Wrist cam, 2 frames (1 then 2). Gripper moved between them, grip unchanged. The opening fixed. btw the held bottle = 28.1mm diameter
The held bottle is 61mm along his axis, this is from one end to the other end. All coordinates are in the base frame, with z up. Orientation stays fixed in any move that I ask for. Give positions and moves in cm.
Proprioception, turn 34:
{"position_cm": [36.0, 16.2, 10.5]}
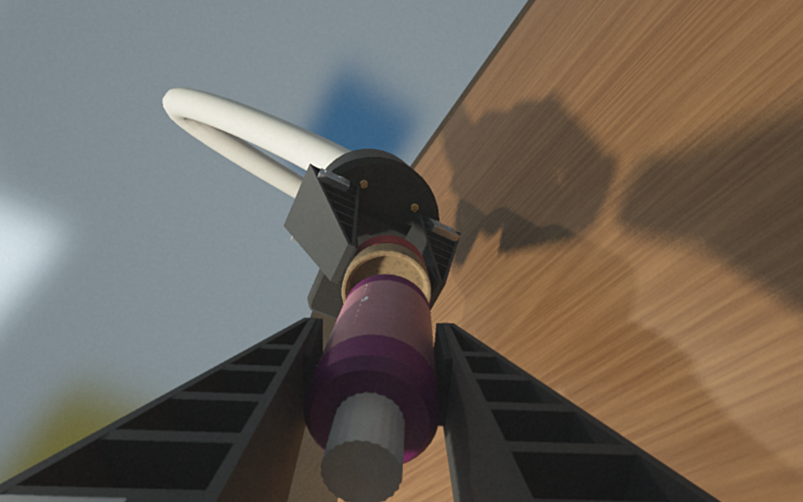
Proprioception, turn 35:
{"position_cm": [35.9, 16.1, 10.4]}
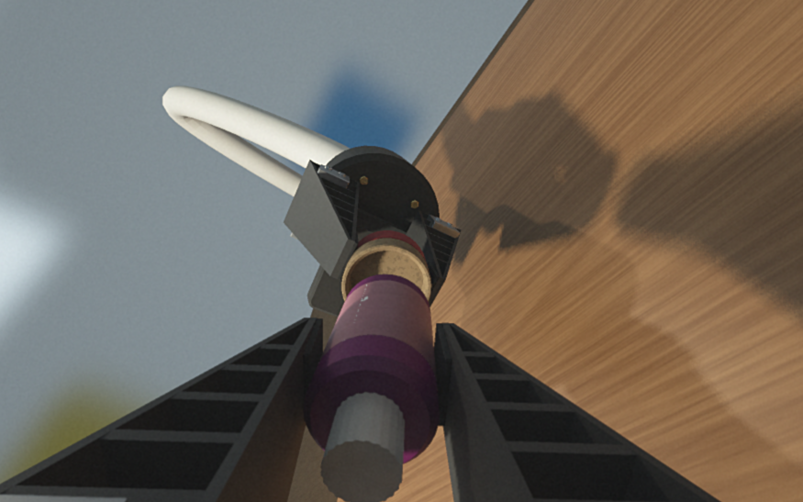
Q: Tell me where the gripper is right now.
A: [35.9, 16.1, 10.4]

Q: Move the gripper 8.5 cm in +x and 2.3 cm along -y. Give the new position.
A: [44.4, 13.8, 10.4]

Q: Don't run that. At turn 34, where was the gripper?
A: [36.0, 16.2, 10.5]
